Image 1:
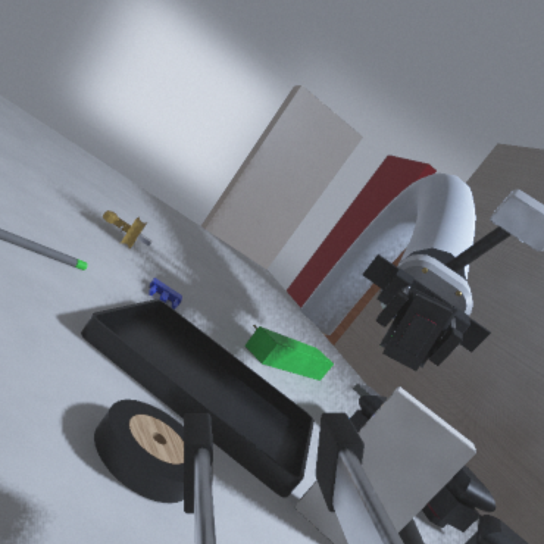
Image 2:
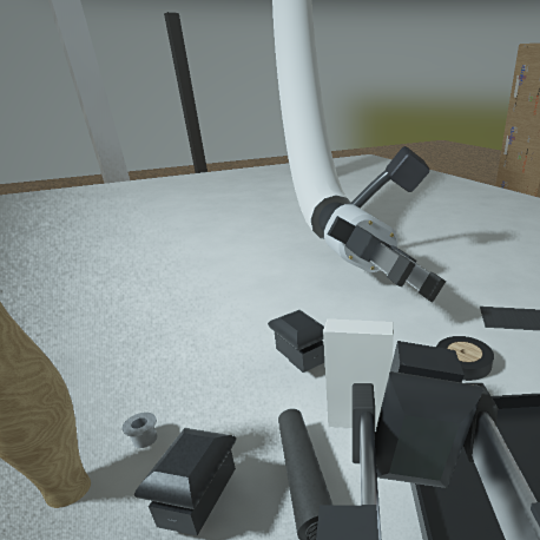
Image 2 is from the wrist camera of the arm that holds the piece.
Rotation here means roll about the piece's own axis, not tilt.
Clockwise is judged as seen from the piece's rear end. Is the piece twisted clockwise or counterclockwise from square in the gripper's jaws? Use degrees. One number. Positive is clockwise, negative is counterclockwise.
+10
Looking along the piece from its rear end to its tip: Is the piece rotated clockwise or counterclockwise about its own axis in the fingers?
clockwise
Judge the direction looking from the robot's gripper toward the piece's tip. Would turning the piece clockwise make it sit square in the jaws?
no
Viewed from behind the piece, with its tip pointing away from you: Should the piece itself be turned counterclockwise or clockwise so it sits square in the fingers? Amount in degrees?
counterclockwise, 10°
